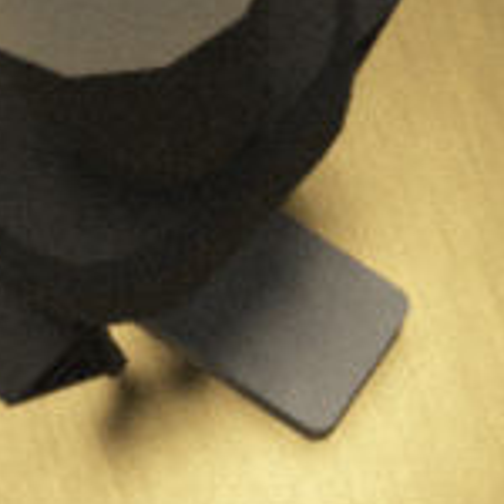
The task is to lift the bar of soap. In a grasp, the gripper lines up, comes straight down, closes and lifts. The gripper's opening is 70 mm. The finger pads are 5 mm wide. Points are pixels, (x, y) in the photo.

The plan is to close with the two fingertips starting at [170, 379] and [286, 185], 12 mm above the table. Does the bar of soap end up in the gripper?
Yes.
